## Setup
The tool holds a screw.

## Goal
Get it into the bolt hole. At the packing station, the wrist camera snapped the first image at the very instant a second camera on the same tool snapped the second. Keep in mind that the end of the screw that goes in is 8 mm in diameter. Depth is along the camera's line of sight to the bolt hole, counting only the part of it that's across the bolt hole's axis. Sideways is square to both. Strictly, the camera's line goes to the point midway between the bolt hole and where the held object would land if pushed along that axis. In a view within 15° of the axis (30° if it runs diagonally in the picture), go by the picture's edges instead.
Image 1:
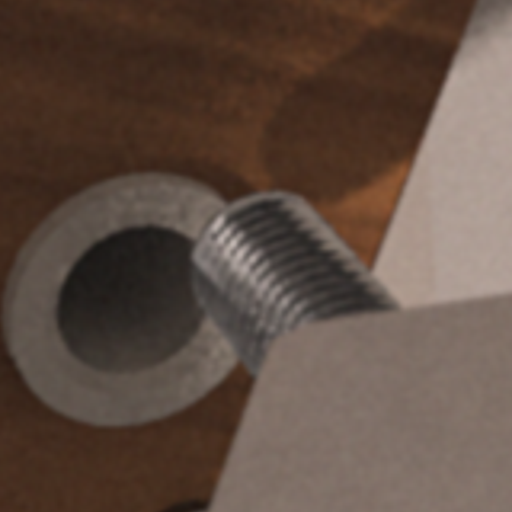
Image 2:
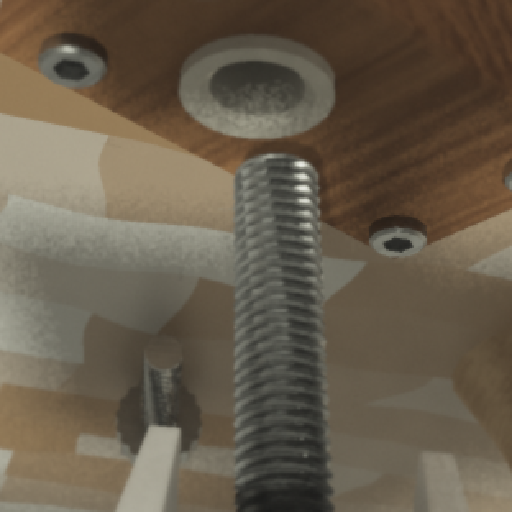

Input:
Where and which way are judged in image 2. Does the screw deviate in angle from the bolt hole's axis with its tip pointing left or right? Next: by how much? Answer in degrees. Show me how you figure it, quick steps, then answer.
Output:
Tip at (275, 174)
30 mm back along its center line: (283, 493)
If it were straight, that would be at (263, 497)
The difference has a component of 20.1 px right
At about 12.72 px/mm, that's 20.1 / 12.72 = 1.6 mm
Its back end leans asin(1.6 / 30) = 3° that way, so its tip points left
=> left, 3°
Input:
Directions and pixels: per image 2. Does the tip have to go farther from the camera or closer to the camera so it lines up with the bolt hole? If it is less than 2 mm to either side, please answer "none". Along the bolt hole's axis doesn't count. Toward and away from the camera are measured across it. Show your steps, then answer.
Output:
Image 2: tip at (275, 174), bolt hole at (256, 95)
Image 1: tip at (259, 257), bolt hole at (141, 306)
Let g be the gap along the axis, d the offset away from image 2's camera, and s the offset to the right in image 2
s ≈ 2.1 mm
In image 2 it looks 7.3 mm out along the axis: 0.82 g + 0.58 d - 0.01 s = 7.3
In image 1 it looks 6.4 mm across the axis (right is positive): 0.98 d + 0.17 s = 6.4
Solving: g = 4.6 mm, d = 6.2 mm
=> closer
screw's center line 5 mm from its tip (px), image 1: (290, 296)
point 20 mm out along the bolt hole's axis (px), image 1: (279, 492)
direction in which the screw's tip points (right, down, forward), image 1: [-0.40, -0.30, 0.86]
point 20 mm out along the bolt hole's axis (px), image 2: (246, 294)
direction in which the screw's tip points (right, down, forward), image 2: [0.00, -0.78, 0.62]
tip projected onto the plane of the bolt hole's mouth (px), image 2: (277, 134)
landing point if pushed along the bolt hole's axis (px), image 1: (228, 222)
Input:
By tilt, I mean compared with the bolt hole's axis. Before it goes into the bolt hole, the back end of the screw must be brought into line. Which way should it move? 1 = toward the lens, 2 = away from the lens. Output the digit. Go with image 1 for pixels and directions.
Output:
2
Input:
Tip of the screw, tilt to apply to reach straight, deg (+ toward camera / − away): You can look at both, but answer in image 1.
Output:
3°
